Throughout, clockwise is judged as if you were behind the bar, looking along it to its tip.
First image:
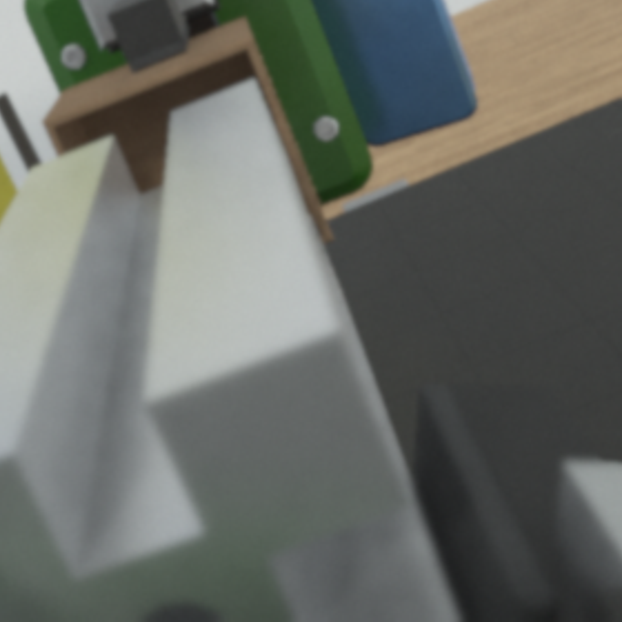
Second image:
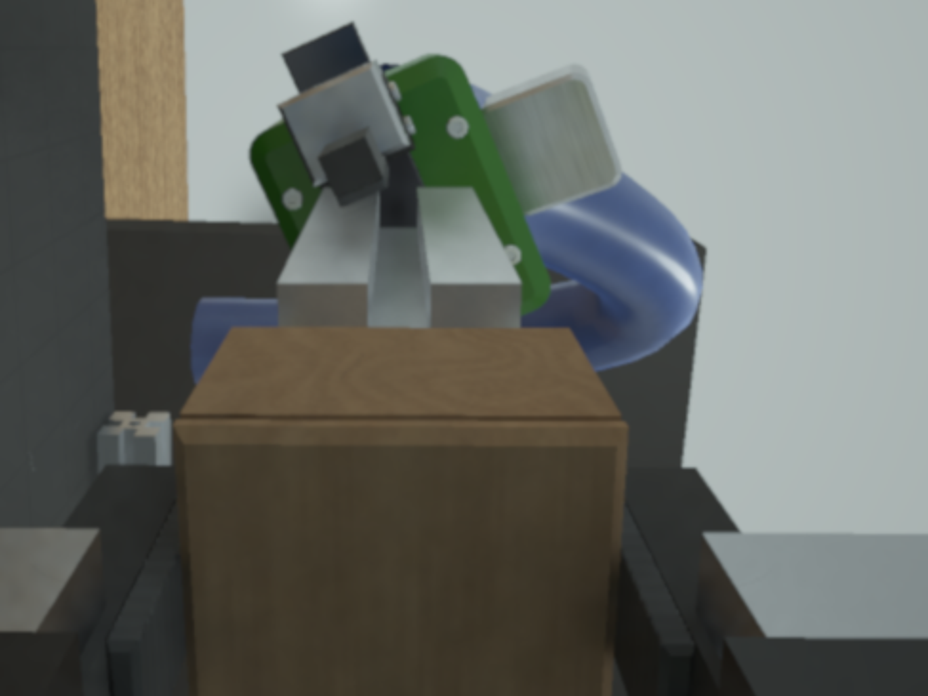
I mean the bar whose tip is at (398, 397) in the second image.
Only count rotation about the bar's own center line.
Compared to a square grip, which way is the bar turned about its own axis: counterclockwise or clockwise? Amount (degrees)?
counterclockwise, 24 deg
